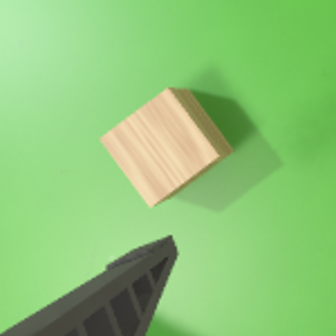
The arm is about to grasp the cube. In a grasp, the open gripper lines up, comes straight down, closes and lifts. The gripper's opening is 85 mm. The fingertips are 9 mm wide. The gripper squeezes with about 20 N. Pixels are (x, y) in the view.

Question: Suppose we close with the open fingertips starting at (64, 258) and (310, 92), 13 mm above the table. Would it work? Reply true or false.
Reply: true
